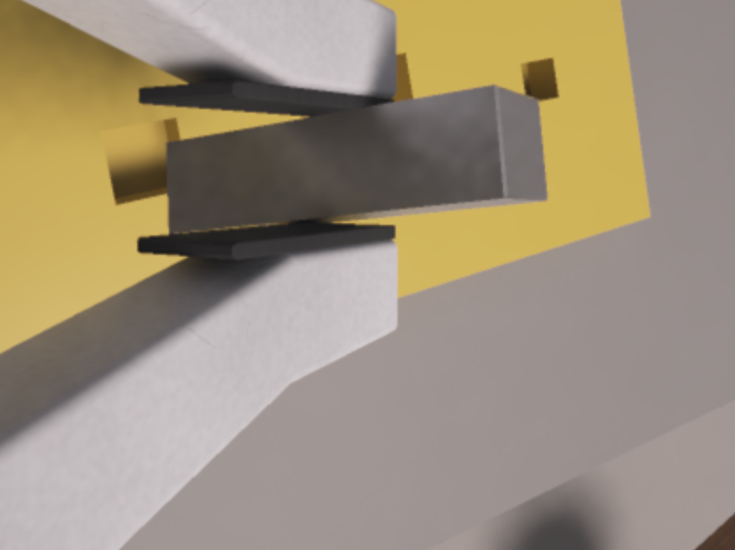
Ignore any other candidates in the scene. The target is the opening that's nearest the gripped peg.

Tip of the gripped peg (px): (198, 189)
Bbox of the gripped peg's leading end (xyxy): [164, 142, 229, 234]
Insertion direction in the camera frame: [-0.48, -0.01, 0.88]
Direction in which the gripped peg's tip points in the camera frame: [-0.86, 0.13, 0.49]
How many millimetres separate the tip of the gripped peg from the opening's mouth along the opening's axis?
Can't tell exactly from nearly end-on: about 23 to 38 mm. A look from the side would help.
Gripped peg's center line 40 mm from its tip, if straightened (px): (326, 222)
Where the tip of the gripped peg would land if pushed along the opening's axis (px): (148, 176)
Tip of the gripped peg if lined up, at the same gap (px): (195, 169)
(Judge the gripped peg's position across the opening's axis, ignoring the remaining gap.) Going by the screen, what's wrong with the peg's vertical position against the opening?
It's low
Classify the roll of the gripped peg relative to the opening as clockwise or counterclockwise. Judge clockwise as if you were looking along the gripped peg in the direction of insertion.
Clockwise
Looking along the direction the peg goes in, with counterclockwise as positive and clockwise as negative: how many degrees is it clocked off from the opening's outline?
-14°
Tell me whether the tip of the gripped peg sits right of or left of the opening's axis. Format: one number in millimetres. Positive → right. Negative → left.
0
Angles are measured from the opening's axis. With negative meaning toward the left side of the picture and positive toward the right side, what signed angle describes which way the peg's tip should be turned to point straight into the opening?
+32°
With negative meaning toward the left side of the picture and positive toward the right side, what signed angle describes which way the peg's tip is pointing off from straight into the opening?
-32°
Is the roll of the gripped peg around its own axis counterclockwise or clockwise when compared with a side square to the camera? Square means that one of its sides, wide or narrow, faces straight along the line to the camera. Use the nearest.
Clockwise
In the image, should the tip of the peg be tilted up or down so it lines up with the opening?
up
